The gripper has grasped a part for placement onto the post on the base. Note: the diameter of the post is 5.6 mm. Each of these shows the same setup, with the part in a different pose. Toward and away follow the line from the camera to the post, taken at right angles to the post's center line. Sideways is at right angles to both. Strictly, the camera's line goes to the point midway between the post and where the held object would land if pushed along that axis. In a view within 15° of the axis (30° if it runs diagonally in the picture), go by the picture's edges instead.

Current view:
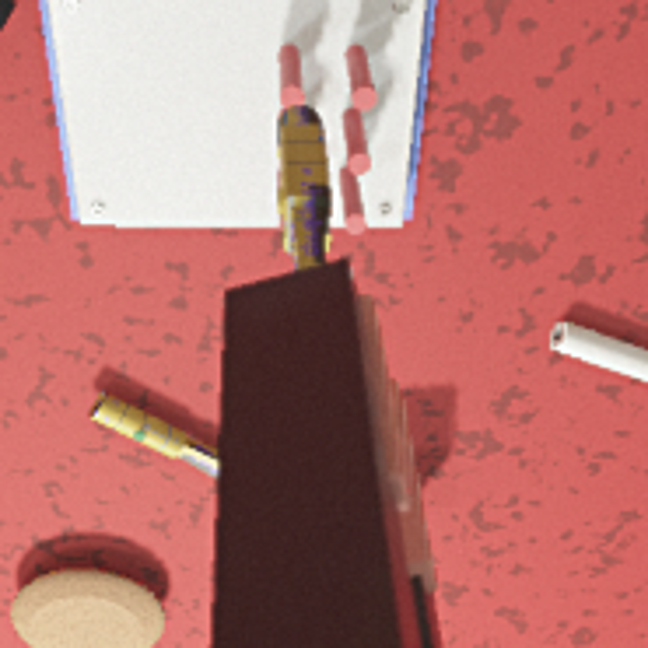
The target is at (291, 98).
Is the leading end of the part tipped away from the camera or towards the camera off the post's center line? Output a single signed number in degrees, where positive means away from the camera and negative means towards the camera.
0.0

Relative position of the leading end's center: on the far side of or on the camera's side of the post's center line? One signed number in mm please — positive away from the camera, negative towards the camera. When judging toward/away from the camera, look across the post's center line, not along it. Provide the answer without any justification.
1.1
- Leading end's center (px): (299, 126)
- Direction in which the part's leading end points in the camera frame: [-0.04, -0.63, 0.77]
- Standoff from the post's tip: 11.9 mm

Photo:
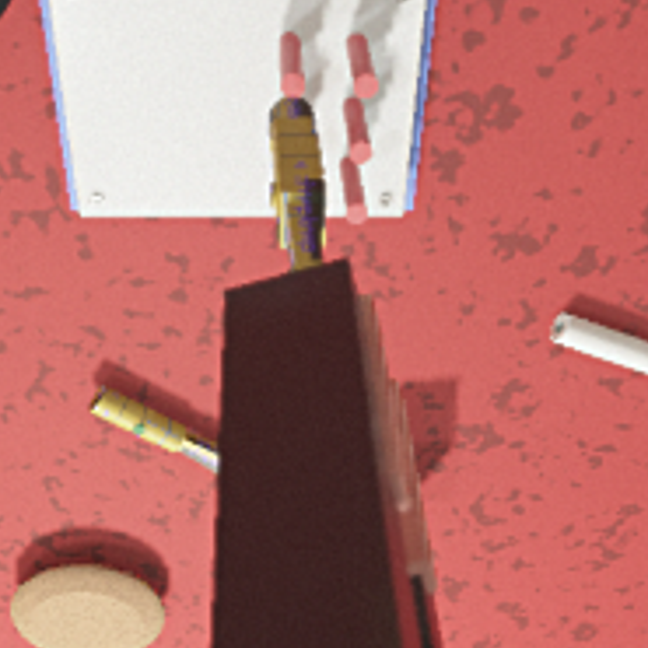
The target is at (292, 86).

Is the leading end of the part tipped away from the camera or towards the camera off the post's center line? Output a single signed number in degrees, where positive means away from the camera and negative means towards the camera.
-1.4

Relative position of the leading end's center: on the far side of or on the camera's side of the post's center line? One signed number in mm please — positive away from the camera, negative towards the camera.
1.7
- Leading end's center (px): (291, 117)
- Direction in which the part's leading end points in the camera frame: [-0.06, -0.65, 0.76]
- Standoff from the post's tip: 12.5 mm

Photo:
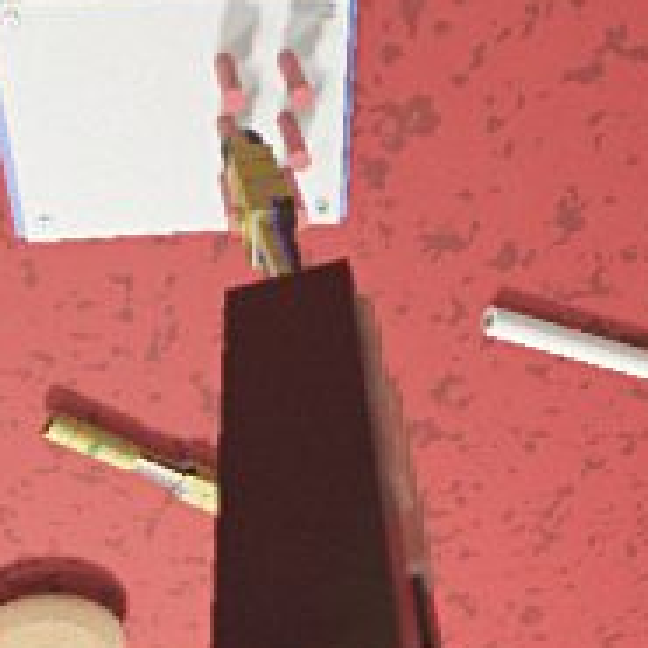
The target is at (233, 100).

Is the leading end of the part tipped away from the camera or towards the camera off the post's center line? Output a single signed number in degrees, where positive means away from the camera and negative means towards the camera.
0.7

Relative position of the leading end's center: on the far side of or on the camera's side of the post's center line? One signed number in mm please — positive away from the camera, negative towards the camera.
1.1
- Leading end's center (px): (242, 148)
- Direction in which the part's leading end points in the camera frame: [-0.19, -0.58, 0.79]
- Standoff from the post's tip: 24.2 mm

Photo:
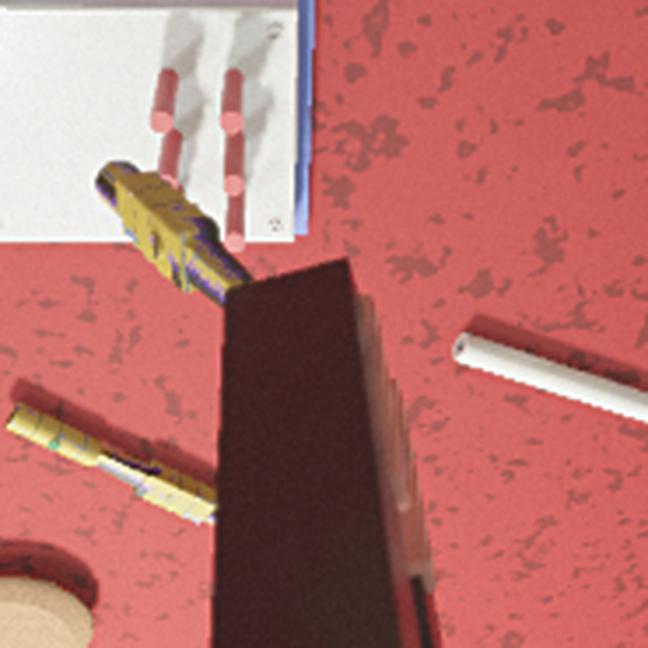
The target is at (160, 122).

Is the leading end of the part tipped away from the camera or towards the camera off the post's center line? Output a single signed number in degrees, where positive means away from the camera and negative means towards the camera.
14.0

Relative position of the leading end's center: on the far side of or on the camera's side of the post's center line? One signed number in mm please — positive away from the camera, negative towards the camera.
2.7
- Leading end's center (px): (117, 181)
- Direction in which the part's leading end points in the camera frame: [-0.51, -0.48, 0.72]
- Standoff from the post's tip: 26.6 mm

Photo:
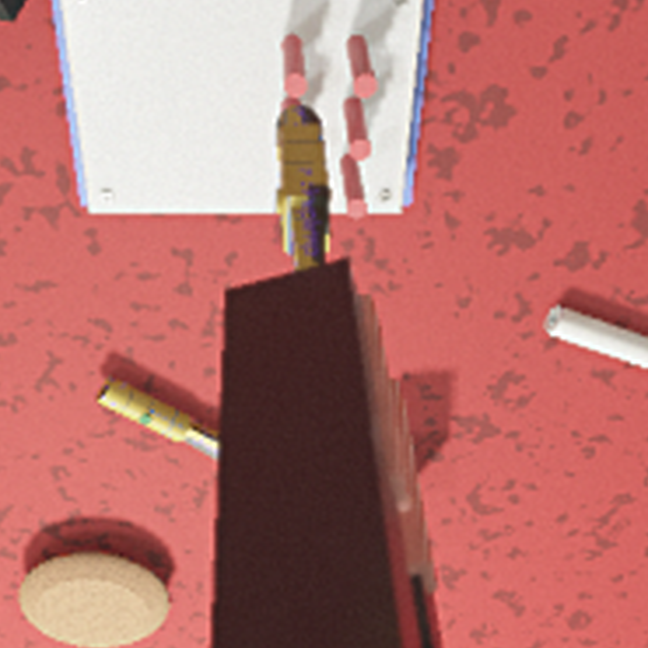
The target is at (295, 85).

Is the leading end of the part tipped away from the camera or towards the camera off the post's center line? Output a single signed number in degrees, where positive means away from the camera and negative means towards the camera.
0.0

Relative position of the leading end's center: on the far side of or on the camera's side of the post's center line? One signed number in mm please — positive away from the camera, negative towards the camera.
0.0
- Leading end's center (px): (298, 126)
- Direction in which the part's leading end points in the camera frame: [-0.04, -0.63, 0.77]
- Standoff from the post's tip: 21.5 mm

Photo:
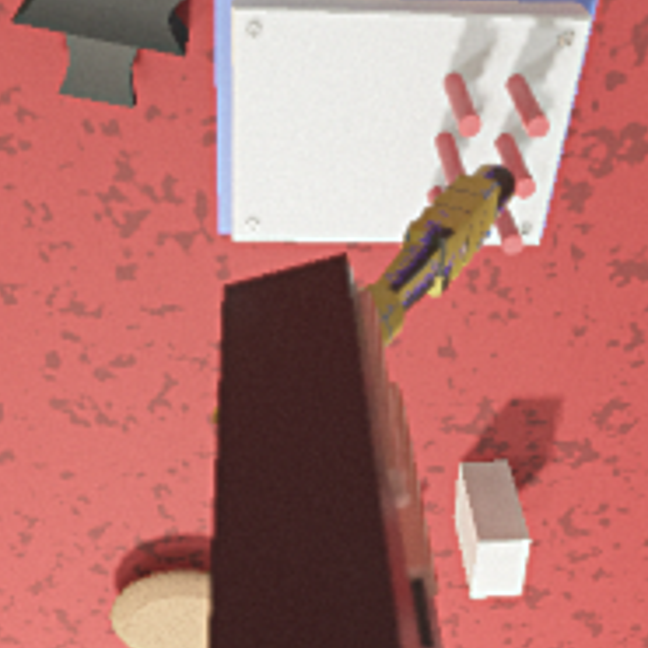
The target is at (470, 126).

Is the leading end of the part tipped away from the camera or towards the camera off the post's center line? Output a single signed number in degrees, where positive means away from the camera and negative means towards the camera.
19.8
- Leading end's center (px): (493, 185)
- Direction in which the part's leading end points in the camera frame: [0.47, -0.48, 0.74]
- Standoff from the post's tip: 28.3 mm

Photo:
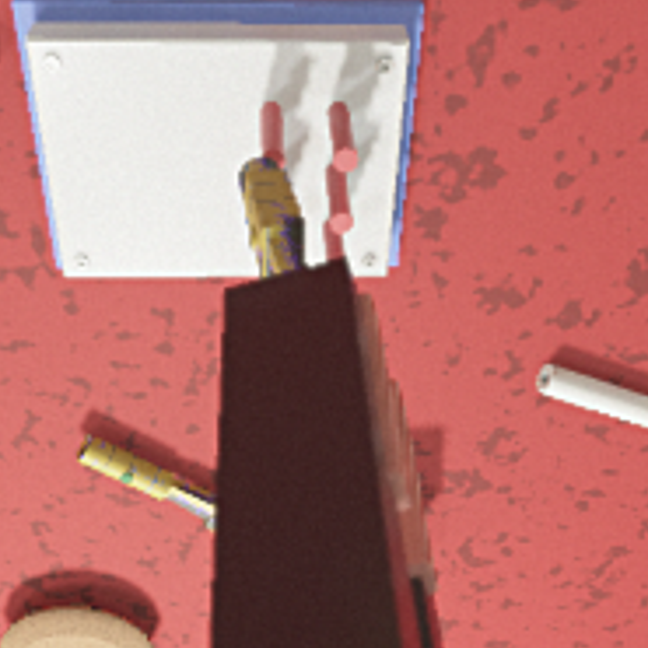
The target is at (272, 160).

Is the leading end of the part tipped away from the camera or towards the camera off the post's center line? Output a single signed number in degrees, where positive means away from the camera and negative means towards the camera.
7.8

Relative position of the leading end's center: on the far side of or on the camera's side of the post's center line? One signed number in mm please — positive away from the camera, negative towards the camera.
2.0
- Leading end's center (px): (260, 178)
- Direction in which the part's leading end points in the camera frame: [-0.15, -0.52, 0.84]
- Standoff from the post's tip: 4.2 mm

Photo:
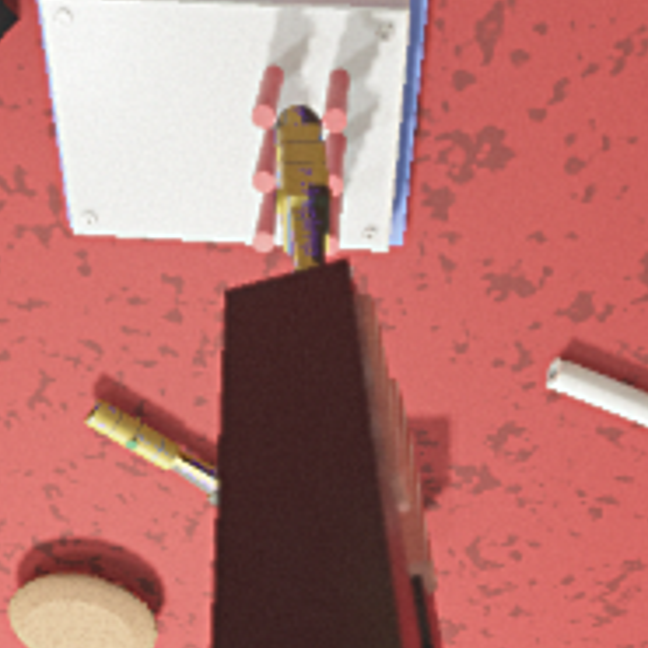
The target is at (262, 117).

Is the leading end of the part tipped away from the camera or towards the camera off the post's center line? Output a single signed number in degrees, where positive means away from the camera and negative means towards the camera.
-0.4

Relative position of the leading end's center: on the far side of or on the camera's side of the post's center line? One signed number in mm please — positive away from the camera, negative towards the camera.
-5.0
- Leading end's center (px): (298, 126)
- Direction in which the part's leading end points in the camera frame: [-0.04, -0.63, 0.77]
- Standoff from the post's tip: 11.8 mm
